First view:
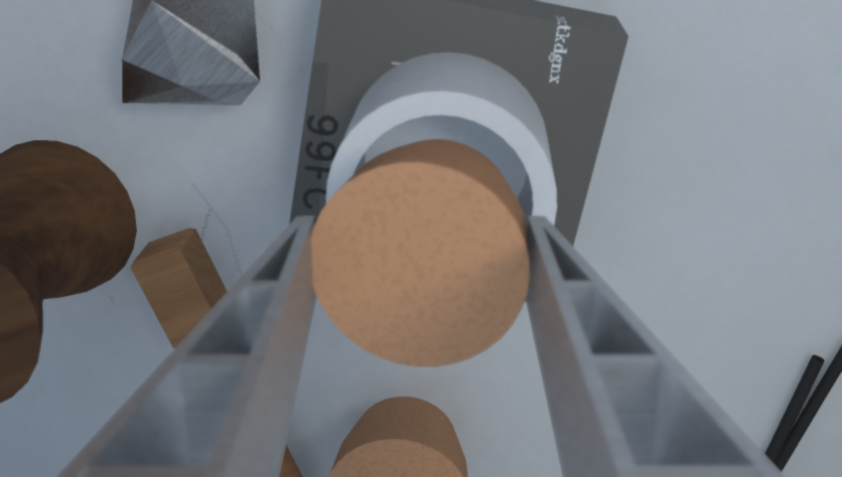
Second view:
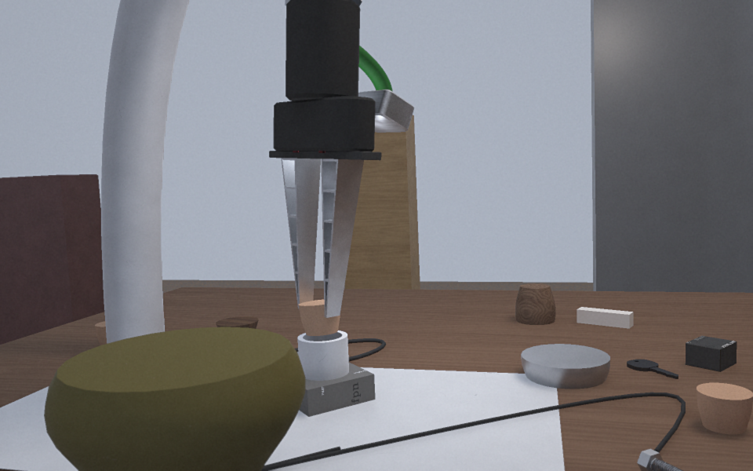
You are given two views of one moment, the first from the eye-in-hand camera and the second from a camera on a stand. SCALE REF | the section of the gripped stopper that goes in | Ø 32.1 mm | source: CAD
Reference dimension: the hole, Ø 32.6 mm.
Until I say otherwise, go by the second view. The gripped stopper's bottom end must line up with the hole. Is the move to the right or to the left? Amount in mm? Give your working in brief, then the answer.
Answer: Leading end at (322, 332), hole at (322, 336)
Gap along the axis ≈ 2.9 mm
Pushed straight in, it lands at (322, 336)
Its miss has a component of 0.3 px to the left
Scale that way ≈ 1.22 px/mm
Offset = 0.3 / 1.22 = 0.2 mm
Final answer: 0.2 mm right
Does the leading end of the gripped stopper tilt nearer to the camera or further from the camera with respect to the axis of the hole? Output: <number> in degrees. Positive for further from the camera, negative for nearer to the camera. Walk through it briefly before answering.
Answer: If it were straight, the gripped stopper would be seen about 76° from end-on
It's seen about 80° from end-on
Its back end leans 80 - 76 = 4° further from the camera, so its leading end points nearer to the camera
Final answer: -4
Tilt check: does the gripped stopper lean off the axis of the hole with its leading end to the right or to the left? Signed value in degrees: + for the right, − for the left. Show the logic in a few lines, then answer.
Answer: Leading end at (322, 332)
20 mm back along its center line: (319, 308)
If it were straight, that would be at (320, 308)
The difference has a component of 1.2 px to the left
At about 1.23 px/mm, that's 1.2 / 1.23 = 1.0 mm
Its back end leans asin(1.0 / 20) = 3° that way, so its leading end points to the right
Final answer: +3
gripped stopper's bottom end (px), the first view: (439, 211)
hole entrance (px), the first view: (440, 204)
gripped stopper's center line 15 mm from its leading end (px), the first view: (427, 243)
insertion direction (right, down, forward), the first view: [0.06, -0.38, 0.92]
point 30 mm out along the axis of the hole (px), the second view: (320, 300)
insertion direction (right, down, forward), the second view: [0.04, 0.99, 0.09]
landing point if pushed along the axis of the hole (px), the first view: (440, 205)
